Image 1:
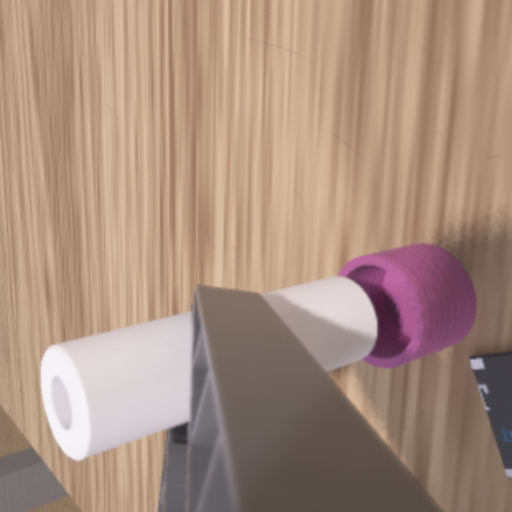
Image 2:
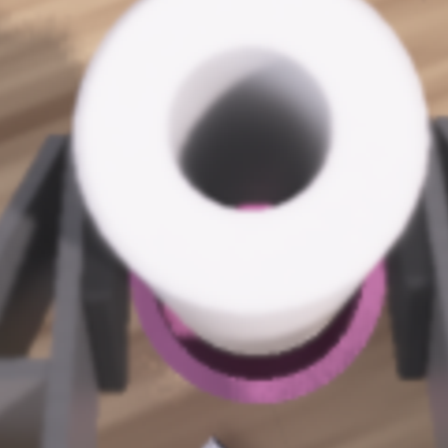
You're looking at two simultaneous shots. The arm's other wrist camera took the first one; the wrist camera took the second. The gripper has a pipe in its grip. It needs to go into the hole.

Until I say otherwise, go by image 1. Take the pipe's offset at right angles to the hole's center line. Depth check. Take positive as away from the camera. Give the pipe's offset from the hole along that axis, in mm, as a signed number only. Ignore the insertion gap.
+1
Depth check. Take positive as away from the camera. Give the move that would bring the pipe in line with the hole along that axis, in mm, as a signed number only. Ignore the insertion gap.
-1
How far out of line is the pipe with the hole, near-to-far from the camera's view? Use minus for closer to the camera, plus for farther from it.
+1 mm
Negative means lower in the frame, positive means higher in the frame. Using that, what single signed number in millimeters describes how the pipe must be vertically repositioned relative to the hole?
-1 mm
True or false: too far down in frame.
False
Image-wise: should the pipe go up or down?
Down
